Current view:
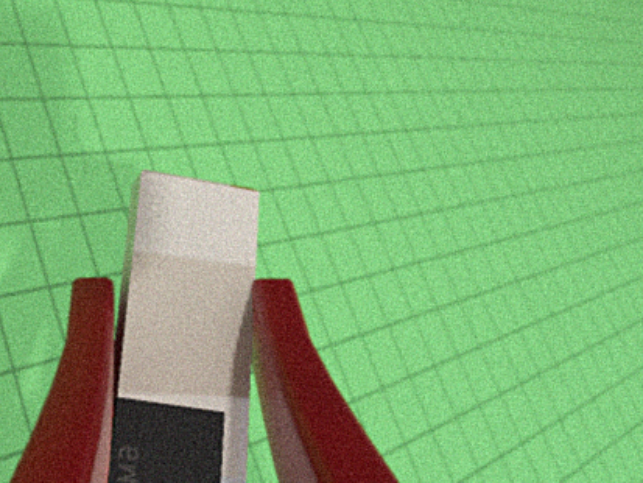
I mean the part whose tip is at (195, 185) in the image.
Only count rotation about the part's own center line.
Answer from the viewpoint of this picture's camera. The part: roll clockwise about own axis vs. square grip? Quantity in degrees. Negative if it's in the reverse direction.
+12
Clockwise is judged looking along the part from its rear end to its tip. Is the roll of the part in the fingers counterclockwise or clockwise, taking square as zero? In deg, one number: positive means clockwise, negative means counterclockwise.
+12
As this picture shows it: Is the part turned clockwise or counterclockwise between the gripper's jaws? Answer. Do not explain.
Clockwise
